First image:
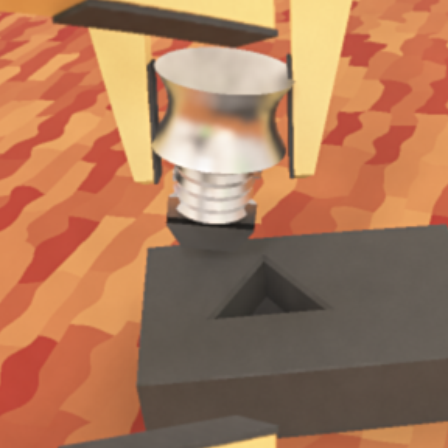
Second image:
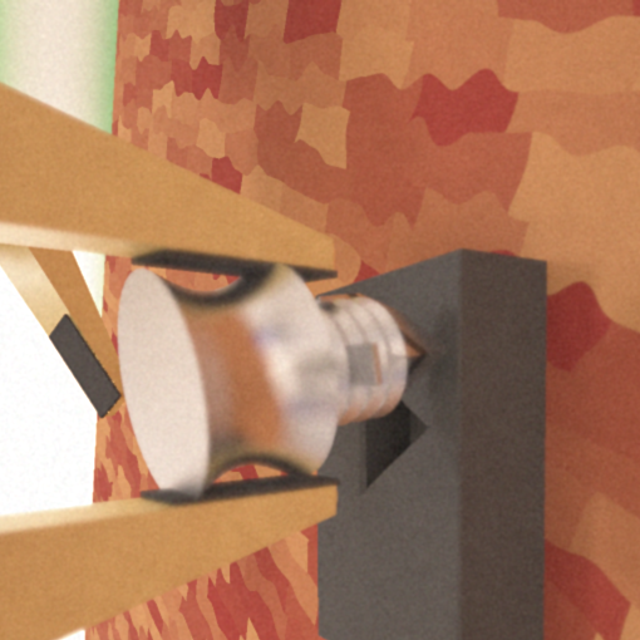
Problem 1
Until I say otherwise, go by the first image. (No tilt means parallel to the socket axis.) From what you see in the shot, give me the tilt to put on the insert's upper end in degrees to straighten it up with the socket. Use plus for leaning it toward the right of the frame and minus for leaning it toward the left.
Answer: -10°

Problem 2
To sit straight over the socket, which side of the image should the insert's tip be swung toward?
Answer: Right

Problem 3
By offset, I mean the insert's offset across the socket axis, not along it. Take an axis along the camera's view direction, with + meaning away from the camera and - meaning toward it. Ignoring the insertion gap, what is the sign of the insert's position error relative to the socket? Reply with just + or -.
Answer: +

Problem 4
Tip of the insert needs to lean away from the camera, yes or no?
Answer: Yes

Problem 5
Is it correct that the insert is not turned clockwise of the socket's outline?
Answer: No

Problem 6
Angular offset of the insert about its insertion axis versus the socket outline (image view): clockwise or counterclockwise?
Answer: clockwise

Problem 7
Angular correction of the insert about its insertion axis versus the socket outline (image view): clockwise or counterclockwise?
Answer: counterclockwise

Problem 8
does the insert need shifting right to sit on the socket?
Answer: yes
